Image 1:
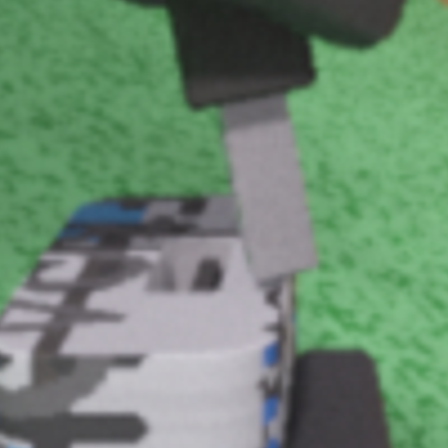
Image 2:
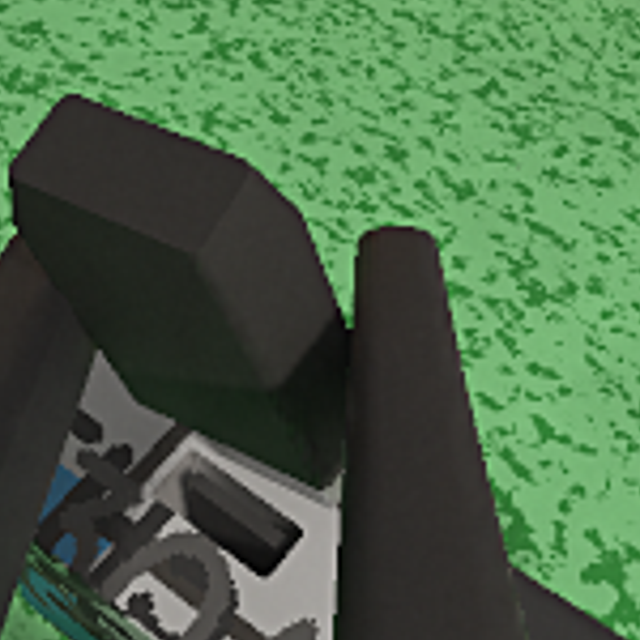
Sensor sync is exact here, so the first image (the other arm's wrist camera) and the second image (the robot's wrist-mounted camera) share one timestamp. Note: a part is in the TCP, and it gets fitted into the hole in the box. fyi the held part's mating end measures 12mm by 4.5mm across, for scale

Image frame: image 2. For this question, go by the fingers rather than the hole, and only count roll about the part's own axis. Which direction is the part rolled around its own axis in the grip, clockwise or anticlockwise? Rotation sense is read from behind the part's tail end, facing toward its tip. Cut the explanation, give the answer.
Clockwise

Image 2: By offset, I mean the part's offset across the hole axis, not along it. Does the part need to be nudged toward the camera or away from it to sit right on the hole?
Toward it

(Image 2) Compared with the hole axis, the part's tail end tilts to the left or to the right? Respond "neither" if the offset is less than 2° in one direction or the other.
Left

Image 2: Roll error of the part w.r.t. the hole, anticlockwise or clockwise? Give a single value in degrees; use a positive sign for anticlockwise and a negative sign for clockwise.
8

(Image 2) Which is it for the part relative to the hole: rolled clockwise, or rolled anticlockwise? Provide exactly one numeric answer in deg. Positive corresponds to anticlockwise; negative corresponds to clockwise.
8

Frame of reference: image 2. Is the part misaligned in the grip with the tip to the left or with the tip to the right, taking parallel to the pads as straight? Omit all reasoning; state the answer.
Right

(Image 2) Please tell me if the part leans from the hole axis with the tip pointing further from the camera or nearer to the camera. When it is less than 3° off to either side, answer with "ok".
Further

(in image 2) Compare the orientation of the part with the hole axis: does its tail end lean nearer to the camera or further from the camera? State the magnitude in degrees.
5° nearer
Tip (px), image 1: [279, 257]
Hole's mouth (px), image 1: [190, 265]
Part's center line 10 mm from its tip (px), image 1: [251, 115]
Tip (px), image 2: [287, 458]
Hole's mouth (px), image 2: [227, 512]
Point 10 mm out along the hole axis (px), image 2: [217, 450]
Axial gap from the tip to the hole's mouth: 0.9 mm
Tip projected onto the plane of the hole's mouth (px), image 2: [287, 463]
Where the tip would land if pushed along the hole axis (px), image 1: [279, 270]
